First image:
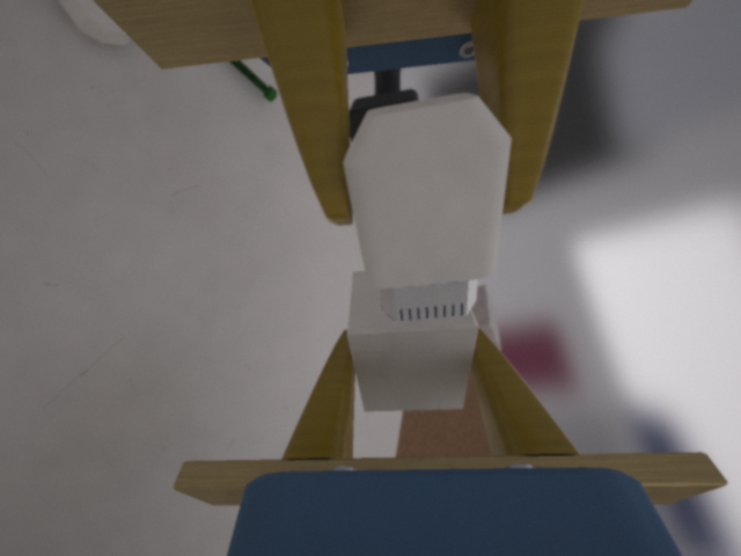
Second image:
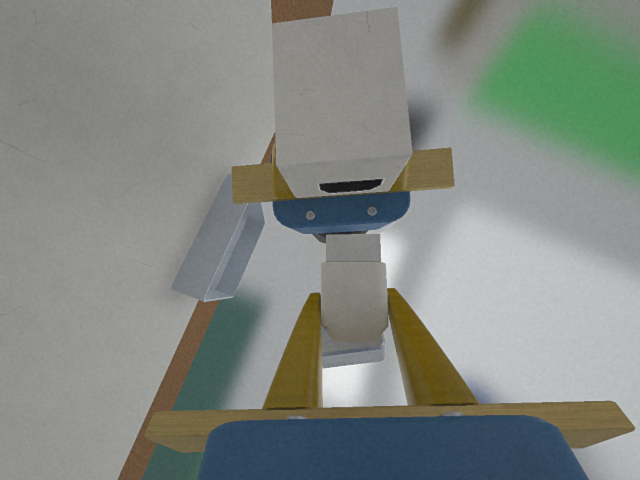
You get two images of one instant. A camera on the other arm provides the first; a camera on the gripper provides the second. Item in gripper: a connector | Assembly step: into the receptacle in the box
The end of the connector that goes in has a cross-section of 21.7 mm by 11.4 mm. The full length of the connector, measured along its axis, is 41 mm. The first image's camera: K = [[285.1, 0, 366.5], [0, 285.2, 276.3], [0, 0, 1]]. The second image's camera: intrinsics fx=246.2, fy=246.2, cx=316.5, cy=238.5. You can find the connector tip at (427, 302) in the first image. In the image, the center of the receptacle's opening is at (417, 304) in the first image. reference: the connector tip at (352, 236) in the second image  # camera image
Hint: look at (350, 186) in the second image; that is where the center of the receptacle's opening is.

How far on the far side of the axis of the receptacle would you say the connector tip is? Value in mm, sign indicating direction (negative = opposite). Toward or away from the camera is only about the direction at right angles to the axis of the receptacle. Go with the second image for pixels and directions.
16
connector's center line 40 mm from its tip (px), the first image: (419, 114)
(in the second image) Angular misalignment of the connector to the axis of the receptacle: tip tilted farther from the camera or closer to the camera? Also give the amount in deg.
farther, 2°
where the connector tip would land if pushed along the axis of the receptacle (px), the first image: (426, 346)
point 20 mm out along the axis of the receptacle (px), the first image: (417, 252)
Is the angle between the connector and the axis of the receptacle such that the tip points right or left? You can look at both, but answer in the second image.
right
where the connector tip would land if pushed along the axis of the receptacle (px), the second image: (349, 199)
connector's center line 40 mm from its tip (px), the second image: (353, 335)
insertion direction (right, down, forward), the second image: [-0.05, -0.99, 0.13]
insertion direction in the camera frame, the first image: [0.11, 0.78, 0.61]
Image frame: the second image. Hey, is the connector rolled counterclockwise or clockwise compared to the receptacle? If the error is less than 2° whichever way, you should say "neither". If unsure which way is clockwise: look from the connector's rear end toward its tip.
neither
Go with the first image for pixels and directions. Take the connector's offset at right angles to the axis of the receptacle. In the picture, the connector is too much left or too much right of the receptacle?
Too much right
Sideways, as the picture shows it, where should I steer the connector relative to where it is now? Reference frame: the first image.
Further left
